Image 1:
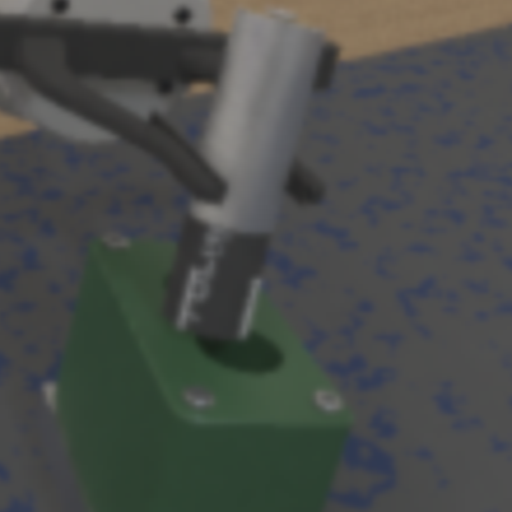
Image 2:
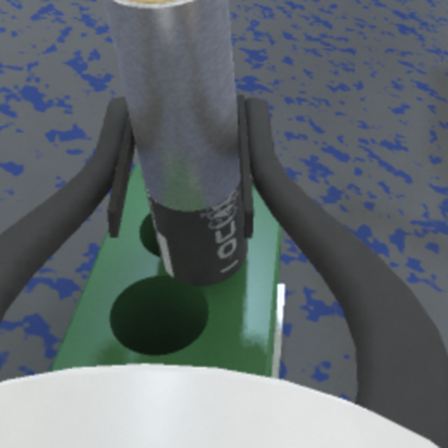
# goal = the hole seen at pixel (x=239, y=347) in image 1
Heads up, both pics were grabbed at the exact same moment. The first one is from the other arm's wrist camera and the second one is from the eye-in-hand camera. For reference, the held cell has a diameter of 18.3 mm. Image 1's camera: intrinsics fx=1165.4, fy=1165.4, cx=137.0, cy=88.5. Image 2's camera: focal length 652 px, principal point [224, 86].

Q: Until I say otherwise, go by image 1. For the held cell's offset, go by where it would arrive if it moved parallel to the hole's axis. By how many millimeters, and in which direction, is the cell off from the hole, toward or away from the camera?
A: 3.1 mm away from the camera
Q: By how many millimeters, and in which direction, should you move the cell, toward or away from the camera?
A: 3.1 mm toward the camera
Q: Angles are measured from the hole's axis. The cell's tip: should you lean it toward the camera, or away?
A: away
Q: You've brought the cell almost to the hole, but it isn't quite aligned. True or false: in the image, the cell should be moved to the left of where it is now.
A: False
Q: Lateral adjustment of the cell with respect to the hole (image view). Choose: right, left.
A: Right
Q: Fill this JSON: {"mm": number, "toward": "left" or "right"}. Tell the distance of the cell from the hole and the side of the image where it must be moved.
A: {"mm": 8.5, "toward": "right"}
